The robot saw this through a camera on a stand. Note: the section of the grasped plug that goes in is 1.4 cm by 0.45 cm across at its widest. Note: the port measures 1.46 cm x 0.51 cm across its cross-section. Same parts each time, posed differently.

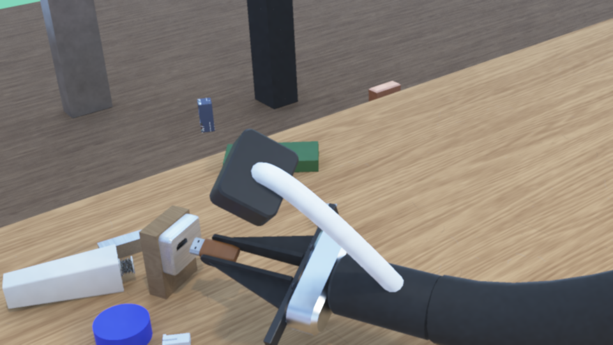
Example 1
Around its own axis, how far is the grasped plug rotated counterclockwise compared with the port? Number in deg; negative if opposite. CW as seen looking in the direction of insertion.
24

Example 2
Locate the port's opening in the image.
[181, 243]

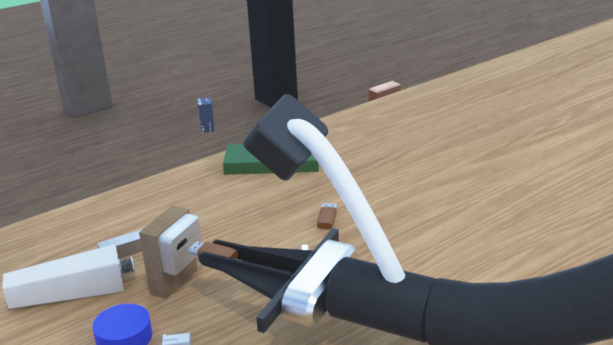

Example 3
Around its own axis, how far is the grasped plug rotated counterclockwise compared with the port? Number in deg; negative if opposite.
0

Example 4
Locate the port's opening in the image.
[181, 243]

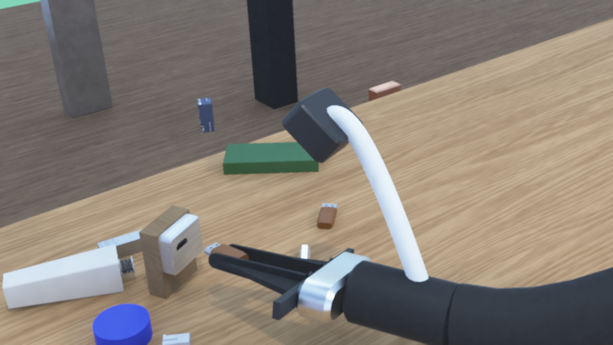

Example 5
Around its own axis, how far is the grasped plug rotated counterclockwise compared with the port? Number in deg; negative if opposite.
-3

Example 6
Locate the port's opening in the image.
[181, 243]

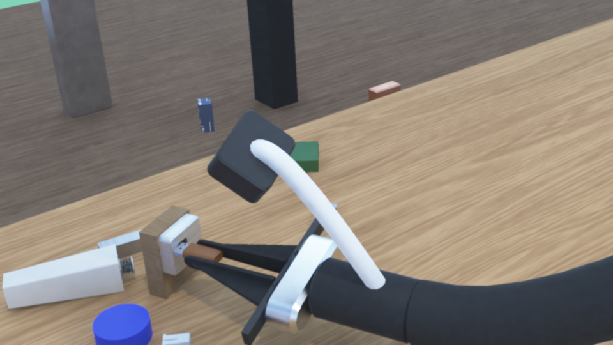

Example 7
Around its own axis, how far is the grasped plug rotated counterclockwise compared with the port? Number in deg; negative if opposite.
-1

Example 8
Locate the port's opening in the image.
[181, 243]

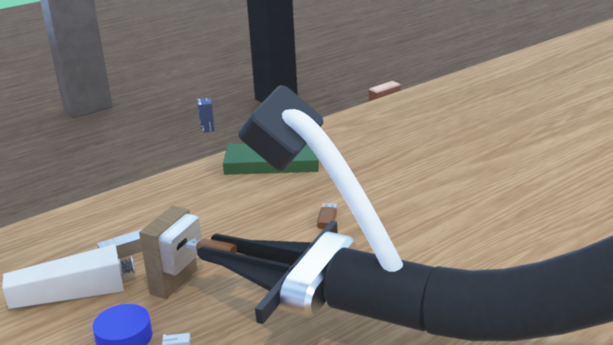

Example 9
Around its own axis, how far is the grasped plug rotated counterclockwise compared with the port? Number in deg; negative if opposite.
-19

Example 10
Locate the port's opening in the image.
[181, 243]

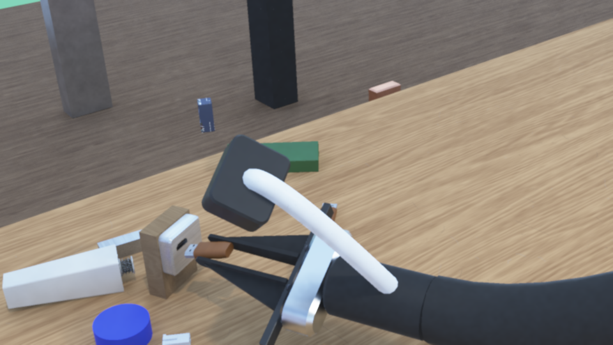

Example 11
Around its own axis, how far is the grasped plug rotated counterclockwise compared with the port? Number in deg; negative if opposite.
6

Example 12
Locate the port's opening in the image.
[181, 243]

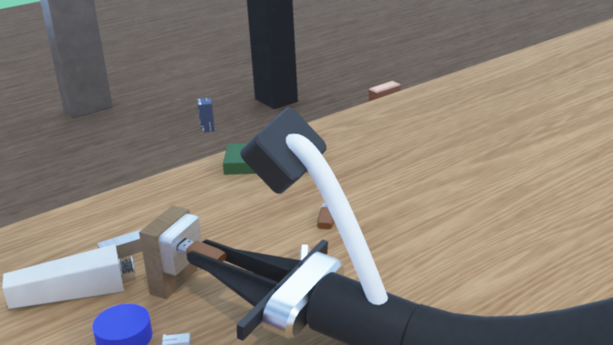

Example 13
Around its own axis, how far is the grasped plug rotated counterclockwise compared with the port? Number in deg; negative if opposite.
-1

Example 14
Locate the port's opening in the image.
[181, 243]

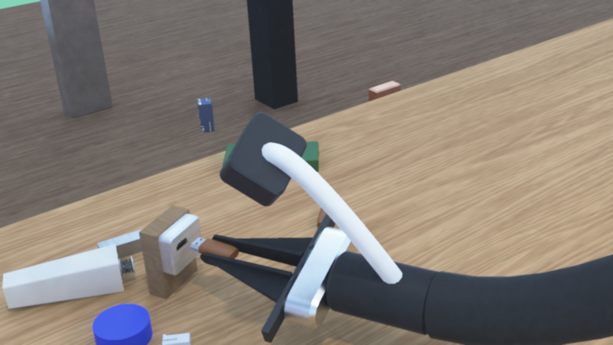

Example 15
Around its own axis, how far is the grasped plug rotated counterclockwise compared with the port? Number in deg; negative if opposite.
1

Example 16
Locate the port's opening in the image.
[181, 243]
